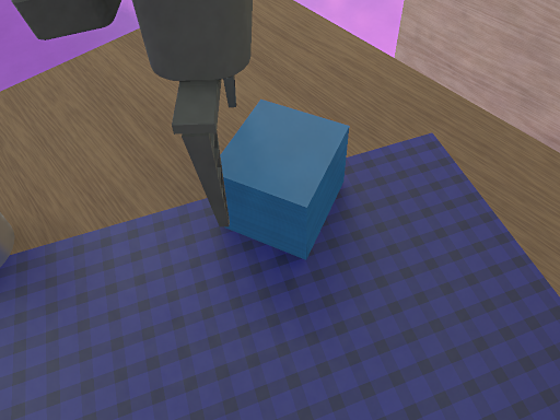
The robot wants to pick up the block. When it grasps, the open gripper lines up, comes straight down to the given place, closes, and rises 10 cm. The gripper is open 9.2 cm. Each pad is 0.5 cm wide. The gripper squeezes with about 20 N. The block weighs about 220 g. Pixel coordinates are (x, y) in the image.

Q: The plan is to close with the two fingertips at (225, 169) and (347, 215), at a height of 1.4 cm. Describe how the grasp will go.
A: It's held firmly, and lifts cleanly.
